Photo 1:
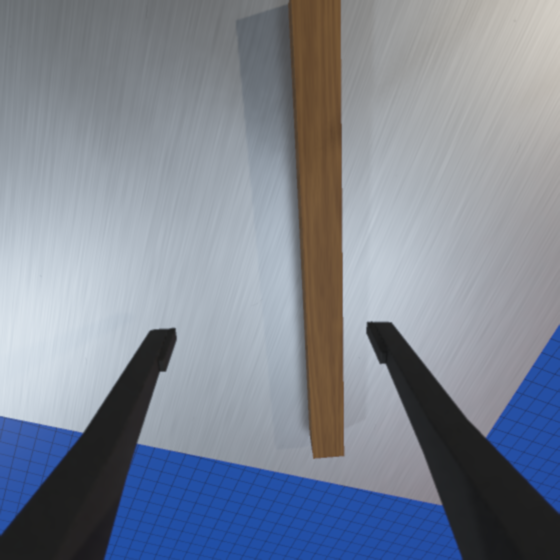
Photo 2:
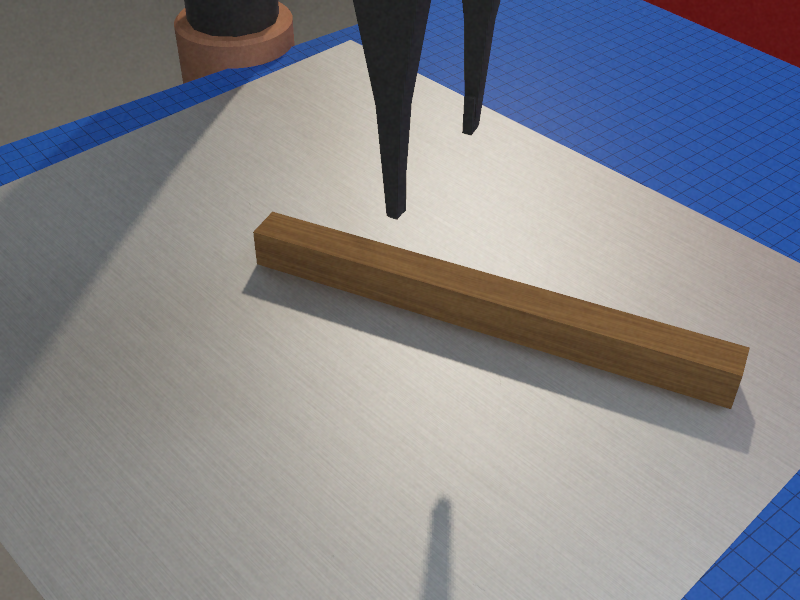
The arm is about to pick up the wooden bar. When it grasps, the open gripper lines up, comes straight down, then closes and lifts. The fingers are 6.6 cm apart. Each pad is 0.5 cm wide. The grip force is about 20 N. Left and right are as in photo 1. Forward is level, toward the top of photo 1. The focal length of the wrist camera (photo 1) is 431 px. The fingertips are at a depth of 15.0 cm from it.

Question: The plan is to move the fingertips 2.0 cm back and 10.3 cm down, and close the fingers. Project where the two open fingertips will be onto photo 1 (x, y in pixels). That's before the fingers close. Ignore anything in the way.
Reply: (210, 273) and (323, 270)

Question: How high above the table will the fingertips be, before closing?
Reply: 0.3 cm

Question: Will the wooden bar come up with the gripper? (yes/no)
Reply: no

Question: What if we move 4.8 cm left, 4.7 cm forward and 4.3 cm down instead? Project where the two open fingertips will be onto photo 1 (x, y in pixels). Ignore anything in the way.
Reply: (61, 174) and (231, 171)
